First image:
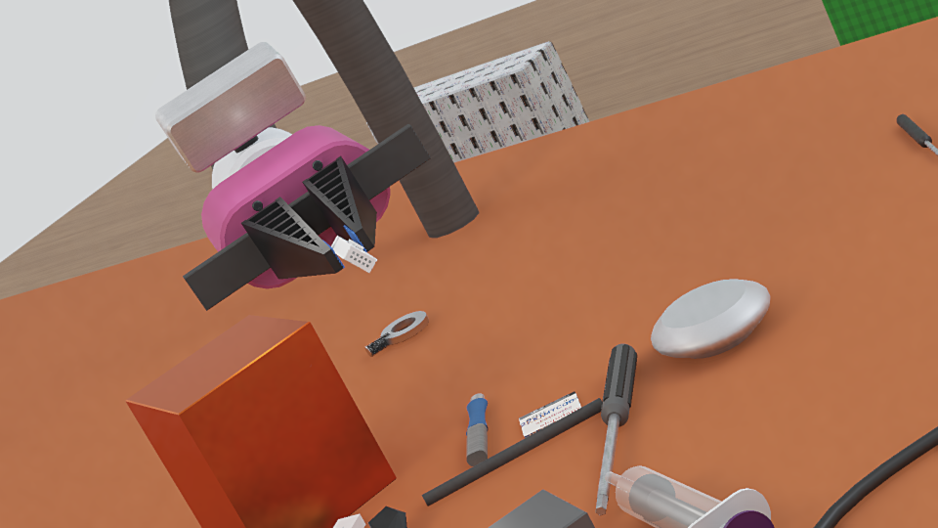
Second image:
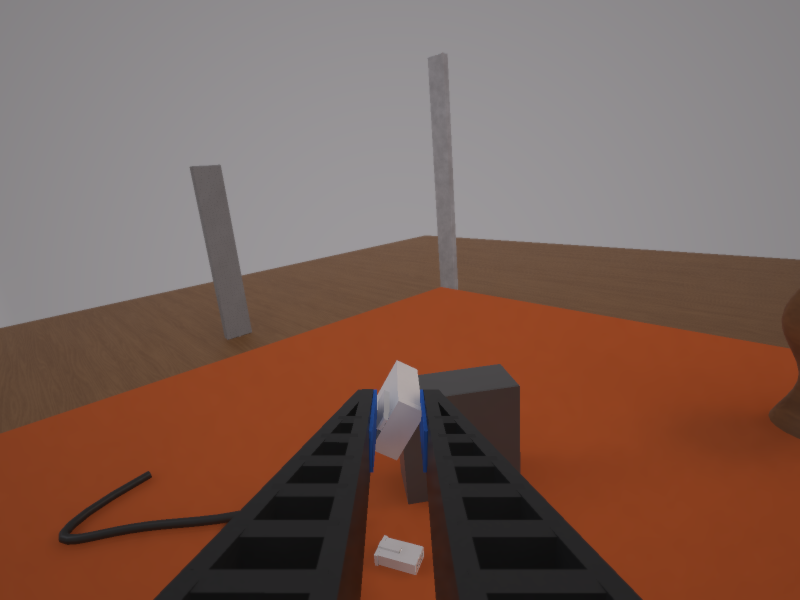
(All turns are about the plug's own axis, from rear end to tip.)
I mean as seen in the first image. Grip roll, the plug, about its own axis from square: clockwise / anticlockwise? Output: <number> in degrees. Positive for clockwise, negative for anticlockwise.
-27.1
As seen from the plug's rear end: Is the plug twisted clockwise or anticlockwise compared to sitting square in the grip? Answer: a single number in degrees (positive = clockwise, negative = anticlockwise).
27.1
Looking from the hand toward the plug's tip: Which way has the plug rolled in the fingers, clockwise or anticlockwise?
clockwise
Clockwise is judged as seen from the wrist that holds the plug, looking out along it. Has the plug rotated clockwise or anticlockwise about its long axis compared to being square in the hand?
clockwise
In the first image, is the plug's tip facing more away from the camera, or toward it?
toward
